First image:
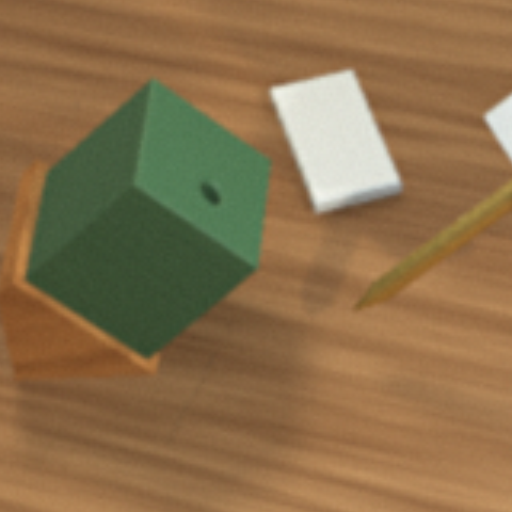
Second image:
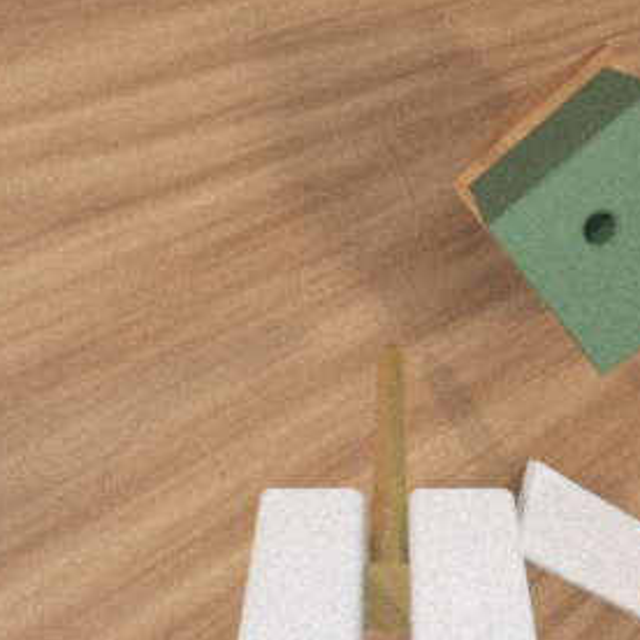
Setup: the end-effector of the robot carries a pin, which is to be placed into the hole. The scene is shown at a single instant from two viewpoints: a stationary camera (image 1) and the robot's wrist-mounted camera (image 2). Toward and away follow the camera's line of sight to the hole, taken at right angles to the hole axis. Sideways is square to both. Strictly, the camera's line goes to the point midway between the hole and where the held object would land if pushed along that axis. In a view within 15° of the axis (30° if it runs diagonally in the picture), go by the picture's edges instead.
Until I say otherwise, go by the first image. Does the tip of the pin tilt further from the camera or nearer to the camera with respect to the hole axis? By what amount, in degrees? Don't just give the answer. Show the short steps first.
If it were straight, the pin would be seen about 57° from end-on
It's seen about 66° from end-on
Its rear end leans 66 - 57 = 9° further from the camera, so its tip points nearer to the camera
Answer: 9° nearer
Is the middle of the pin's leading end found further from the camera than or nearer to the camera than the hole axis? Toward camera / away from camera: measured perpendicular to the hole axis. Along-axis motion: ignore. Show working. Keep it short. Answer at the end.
The first image: tip at [354, 310], hole at [212, 191]
The second image: tip at [391, 342], hole at [600, 230]
Let g be the gap along the axis, d the offset away from the first image's camera, and s the offset downward in the first image
s ≈ 36.4 mm
In the first image it looks 6.1 mm out along the axis: 0.84 g + 0.55 d - 0.02 s = 6.1
In the second image it looks -10.2 mm out along the axis: 0.32 g + 0.8 d - 0.51 s = -10.2
Solving: g = 1.7 mm, d = 9.8 mm
Answer: further
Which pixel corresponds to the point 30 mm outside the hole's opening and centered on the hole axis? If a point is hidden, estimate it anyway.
[311, 108]
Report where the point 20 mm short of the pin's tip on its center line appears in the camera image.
[428, 256]
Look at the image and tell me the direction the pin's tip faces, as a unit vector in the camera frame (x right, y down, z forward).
[-0.76, 0.55, 0.34]
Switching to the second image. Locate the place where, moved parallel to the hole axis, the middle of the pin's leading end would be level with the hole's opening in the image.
[391, 339]
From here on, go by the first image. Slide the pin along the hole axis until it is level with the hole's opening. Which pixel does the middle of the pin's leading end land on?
[349, 314]
